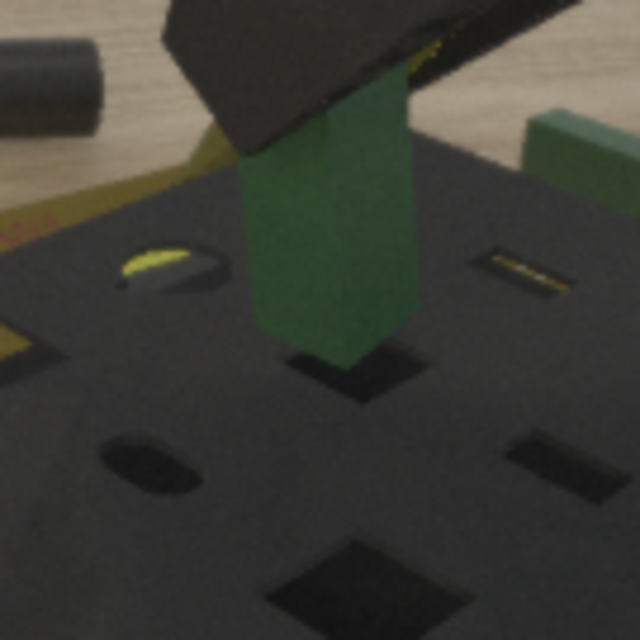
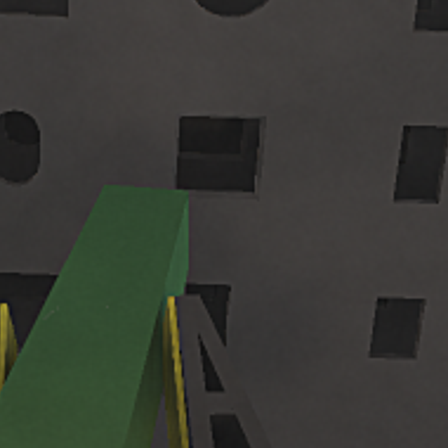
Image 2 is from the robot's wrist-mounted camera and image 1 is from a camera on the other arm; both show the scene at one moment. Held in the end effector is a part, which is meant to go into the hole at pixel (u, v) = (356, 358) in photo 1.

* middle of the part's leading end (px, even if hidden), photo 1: x=337, y=323
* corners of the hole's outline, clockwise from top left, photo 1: x=277, y=356, x=350, y=320, x=433, y=361, x=361, y=400
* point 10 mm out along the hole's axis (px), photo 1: x=361, y=296
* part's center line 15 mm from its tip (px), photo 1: x=330, y=227
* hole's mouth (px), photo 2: x=218, y=156
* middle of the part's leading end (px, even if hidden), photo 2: x=147, y=224
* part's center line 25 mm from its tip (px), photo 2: x=120, y=304
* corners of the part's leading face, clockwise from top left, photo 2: x=109, y=186, x=185, y=192, x=185, y=263, x=110, y=256
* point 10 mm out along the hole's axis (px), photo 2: x=224, y=179
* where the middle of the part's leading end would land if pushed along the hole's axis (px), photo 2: x=145, y=189
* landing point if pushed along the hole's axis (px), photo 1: x=330, y=415

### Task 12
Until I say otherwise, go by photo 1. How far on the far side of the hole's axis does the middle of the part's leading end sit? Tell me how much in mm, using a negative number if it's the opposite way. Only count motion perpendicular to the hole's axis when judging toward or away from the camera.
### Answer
-15.4

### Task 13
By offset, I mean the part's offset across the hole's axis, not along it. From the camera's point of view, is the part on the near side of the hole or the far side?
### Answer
The near side.

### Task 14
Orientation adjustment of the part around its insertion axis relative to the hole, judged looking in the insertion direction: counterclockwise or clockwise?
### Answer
clockwise

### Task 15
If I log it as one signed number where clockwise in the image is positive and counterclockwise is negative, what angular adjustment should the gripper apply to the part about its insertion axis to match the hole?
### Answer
3.2°

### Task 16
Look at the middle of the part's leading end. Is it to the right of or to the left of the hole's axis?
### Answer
left

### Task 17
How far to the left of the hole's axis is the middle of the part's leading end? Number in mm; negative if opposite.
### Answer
2.9

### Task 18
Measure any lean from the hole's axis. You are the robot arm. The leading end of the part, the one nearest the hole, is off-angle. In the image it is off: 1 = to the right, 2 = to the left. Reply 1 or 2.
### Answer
1

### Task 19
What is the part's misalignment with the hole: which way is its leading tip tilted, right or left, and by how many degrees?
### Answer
Right, 7.0 degrees

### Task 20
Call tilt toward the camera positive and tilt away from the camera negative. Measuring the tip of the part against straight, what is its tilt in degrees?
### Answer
-8.6°

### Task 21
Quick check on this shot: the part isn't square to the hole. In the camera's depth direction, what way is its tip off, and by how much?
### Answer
Away from the camera, 8.6°

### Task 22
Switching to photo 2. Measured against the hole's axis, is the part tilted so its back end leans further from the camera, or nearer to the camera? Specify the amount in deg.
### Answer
nearer, 2.6°
